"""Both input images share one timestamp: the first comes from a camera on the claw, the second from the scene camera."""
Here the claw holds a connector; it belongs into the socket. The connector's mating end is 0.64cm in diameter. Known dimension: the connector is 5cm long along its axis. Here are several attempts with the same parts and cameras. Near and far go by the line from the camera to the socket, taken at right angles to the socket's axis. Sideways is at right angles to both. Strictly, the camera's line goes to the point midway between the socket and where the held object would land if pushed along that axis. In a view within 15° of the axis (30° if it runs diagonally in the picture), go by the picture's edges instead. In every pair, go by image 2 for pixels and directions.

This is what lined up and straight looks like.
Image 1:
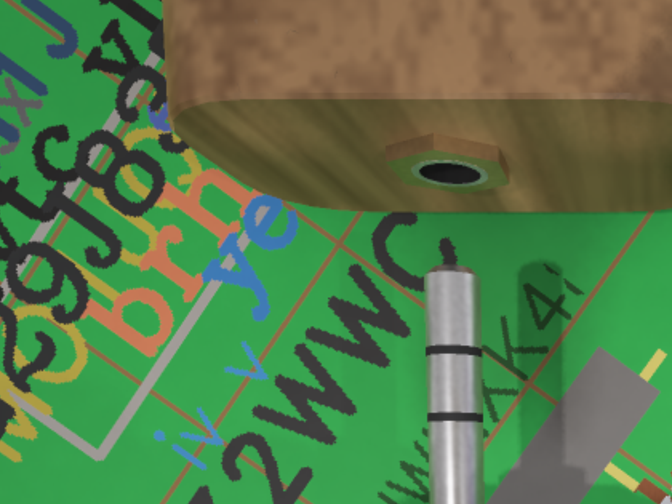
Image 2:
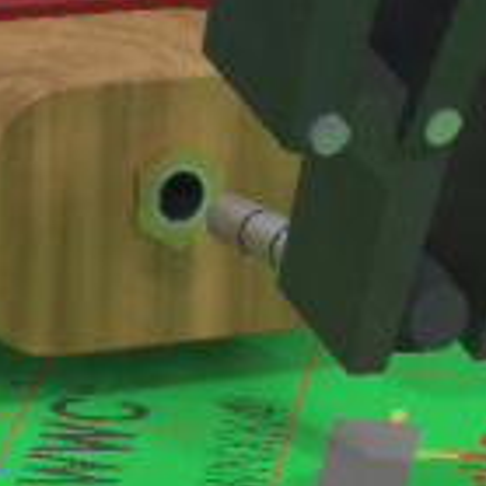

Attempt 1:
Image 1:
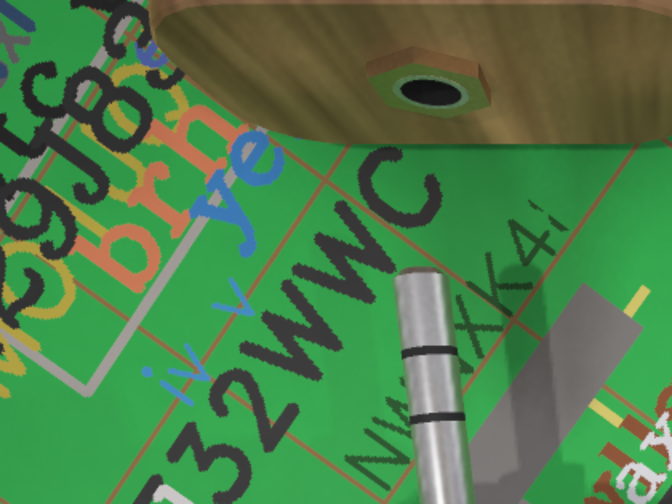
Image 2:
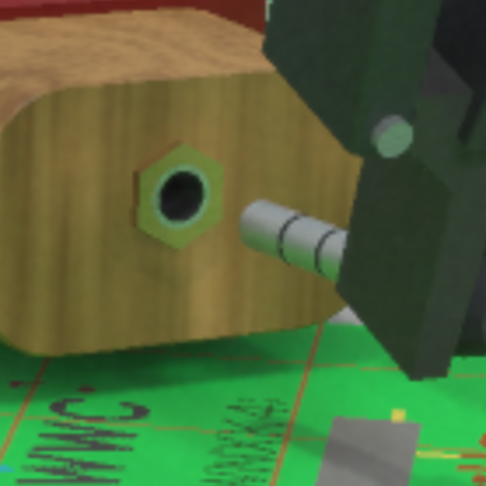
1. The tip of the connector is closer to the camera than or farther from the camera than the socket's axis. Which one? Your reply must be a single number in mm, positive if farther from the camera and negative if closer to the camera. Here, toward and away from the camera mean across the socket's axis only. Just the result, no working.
-2.0
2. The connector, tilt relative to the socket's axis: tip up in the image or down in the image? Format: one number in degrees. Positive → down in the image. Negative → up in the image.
3
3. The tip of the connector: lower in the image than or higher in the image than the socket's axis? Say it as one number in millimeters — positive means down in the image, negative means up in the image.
-0.9
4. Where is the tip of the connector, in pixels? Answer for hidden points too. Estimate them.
(254, 223)
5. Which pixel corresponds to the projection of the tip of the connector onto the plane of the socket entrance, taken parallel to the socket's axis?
(172, 184)

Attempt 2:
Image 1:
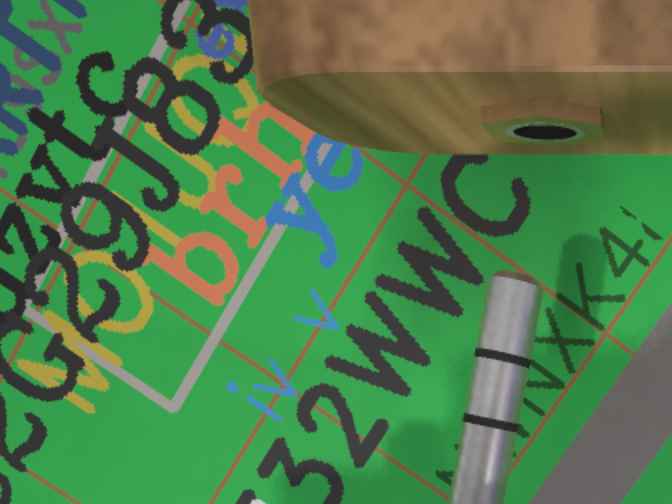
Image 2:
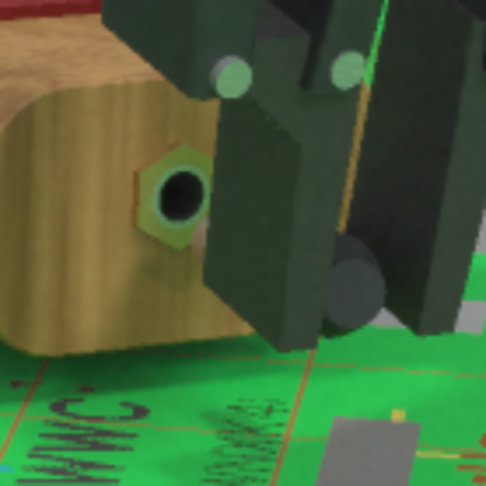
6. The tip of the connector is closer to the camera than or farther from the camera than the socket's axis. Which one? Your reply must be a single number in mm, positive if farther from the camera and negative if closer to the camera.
-2.7
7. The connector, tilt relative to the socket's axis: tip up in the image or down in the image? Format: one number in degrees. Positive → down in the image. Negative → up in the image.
2
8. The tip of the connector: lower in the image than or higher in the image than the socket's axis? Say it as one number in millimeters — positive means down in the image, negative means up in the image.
3.2
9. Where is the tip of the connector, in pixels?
(212, 239)
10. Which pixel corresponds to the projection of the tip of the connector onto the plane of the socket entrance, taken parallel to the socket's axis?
(154, 212)

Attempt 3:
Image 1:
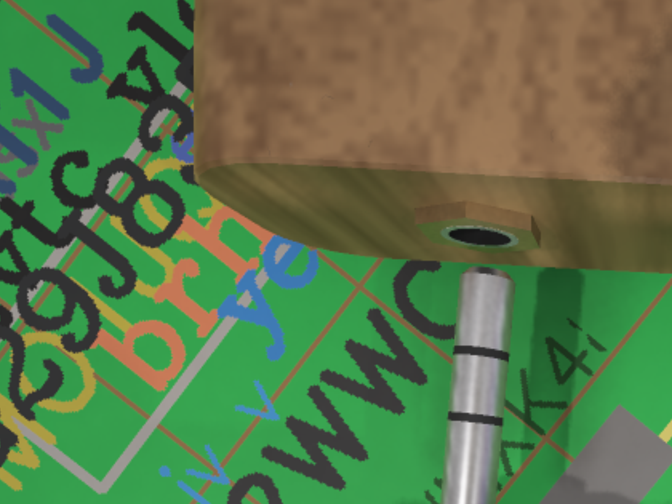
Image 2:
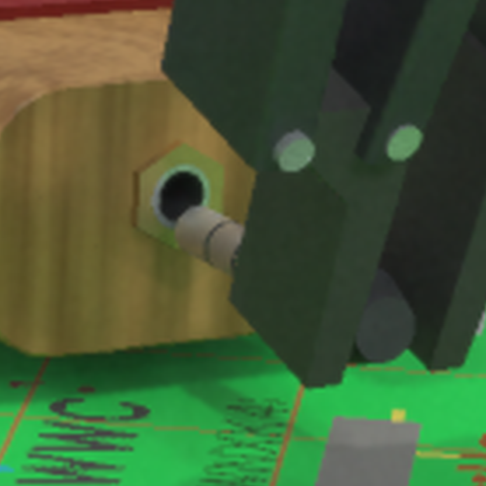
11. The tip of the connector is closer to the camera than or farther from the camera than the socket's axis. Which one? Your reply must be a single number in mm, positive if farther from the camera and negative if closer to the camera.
1.9
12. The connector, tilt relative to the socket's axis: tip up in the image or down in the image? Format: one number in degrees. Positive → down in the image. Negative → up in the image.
-1
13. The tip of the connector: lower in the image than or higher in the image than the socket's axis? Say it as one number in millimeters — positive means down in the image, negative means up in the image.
3.0
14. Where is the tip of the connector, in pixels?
(193, 228)
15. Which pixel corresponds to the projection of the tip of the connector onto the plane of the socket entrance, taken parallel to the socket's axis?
(182, 222)

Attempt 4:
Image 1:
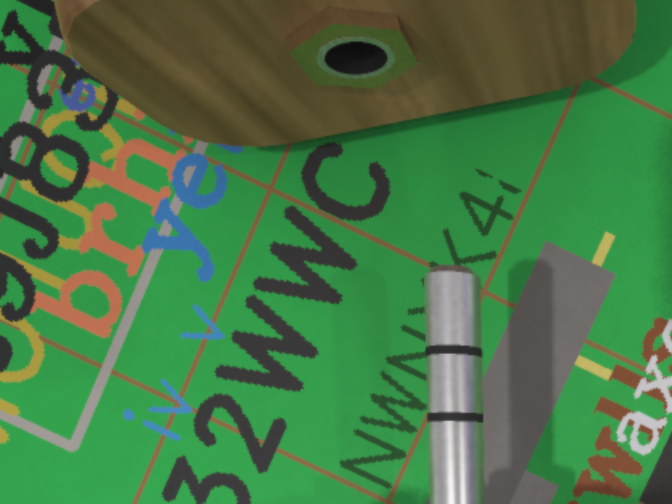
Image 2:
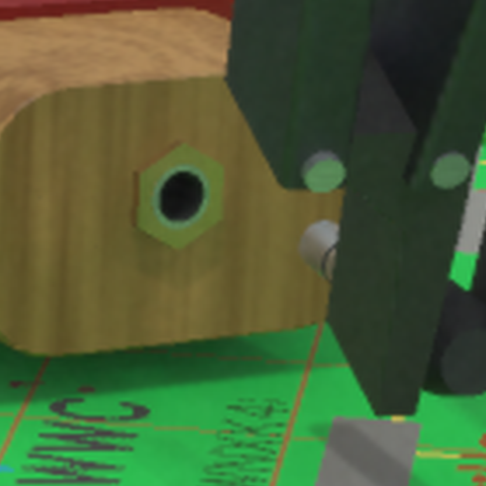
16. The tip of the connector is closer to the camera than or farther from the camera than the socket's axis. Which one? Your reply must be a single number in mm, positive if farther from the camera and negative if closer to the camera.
5.4
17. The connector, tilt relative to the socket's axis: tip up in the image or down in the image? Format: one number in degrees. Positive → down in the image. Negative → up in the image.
-6
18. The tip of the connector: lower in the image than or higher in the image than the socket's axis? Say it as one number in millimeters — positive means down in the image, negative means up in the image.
-2.1
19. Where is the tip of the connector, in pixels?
(320, 243)
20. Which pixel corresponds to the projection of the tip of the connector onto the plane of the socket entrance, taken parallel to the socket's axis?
(219, 196)

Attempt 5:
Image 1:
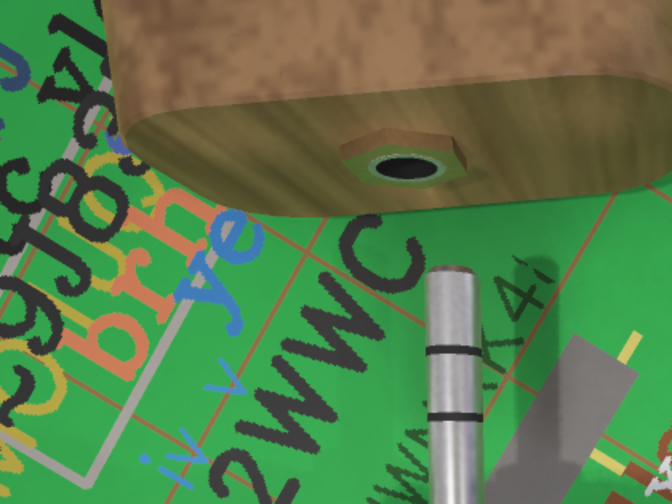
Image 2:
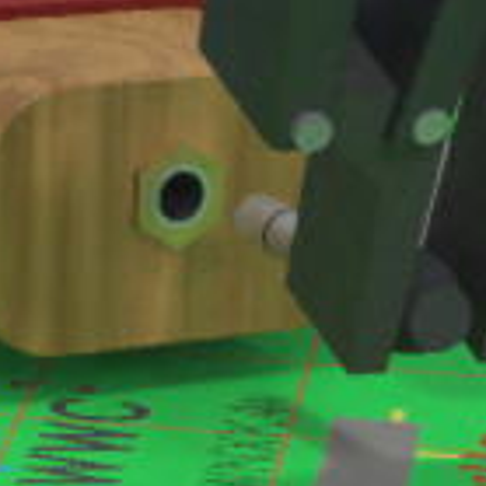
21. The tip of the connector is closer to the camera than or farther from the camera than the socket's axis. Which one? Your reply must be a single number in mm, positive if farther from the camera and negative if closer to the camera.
3.6
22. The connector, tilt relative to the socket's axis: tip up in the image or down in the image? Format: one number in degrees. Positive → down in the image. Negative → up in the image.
-2
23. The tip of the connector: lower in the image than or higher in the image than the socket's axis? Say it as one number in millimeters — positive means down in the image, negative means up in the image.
-1.6
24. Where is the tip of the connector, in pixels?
(253, 216)
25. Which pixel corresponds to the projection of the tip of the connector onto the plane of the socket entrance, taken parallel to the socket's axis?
(207, 195)
